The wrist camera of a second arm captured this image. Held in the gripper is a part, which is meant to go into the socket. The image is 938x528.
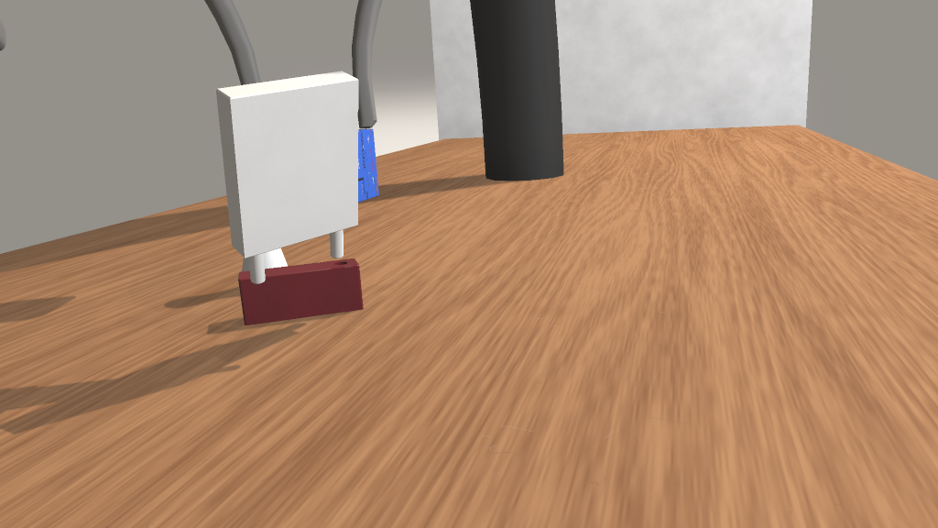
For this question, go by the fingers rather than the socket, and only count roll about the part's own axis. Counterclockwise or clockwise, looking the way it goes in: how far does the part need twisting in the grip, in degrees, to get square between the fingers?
clockwise, 24 degrees

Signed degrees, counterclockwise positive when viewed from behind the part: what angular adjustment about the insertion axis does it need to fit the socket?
-24

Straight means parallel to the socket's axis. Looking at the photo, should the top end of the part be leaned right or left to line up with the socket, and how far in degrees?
Left, 3°

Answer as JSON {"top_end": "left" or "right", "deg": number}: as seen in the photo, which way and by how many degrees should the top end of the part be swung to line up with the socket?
{"top_end": "left", "deg": 3}

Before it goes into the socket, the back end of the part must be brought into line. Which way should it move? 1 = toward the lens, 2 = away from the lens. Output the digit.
2

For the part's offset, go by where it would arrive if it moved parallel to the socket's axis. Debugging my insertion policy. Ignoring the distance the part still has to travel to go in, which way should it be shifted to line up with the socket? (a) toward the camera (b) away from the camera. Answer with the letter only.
b

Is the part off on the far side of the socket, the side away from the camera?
No

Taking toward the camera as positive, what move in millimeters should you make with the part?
-15 mm
